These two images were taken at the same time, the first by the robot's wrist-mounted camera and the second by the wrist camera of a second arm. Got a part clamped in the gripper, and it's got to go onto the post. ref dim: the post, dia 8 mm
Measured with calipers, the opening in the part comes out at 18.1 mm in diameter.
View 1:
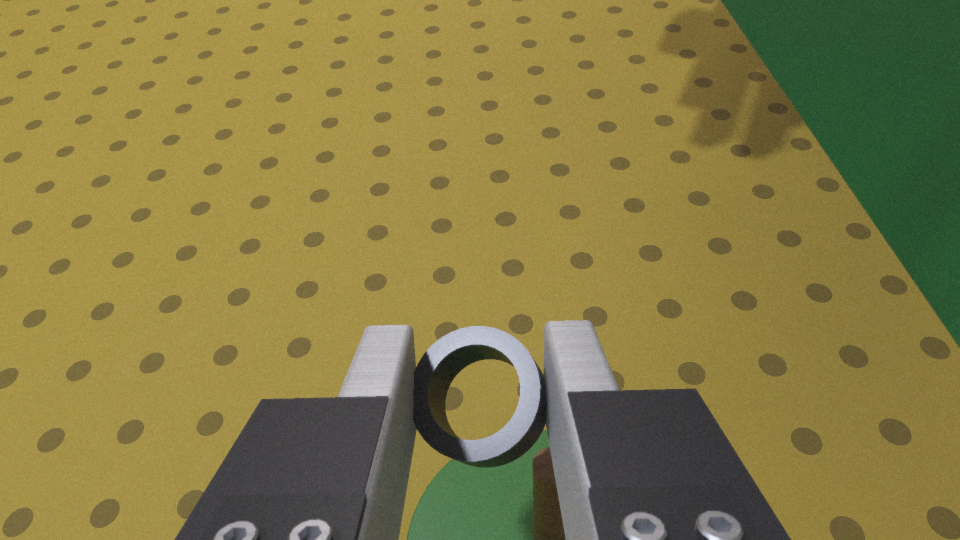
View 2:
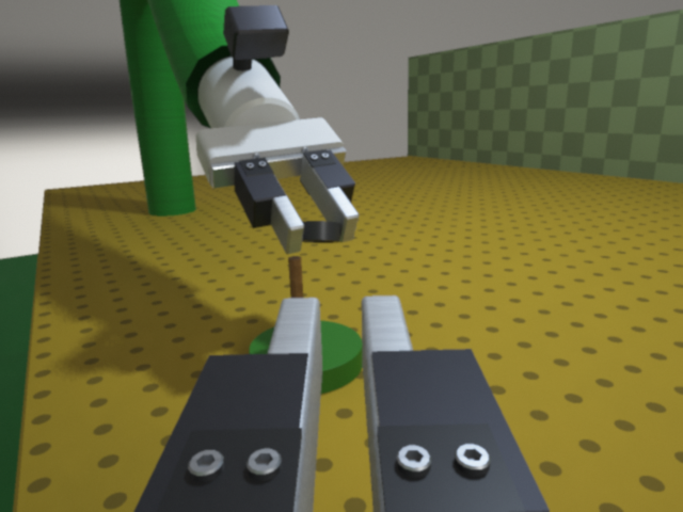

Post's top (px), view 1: [552, 465]
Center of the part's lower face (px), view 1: [487, 402]
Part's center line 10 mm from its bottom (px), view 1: [474, 392]
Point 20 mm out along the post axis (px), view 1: [553, 420]
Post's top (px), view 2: [294, 257]
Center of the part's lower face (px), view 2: [318, 241]
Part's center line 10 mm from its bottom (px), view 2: [319, 225]
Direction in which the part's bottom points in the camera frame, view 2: [-0.02, 1.00, -0.04]
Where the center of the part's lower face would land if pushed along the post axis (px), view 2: [319, 258]
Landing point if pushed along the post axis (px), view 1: [490, 425]
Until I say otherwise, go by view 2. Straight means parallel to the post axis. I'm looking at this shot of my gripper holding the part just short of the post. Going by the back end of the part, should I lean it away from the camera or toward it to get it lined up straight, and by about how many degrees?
Toward the camera, 19°
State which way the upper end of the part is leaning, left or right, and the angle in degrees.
Right, 4 degrees
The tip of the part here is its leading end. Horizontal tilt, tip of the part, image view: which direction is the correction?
Right
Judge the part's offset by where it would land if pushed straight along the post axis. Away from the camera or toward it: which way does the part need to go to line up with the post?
away
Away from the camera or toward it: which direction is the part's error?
Toward the camera.
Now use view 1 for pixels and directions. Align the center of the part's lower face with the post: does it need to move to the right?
Yes
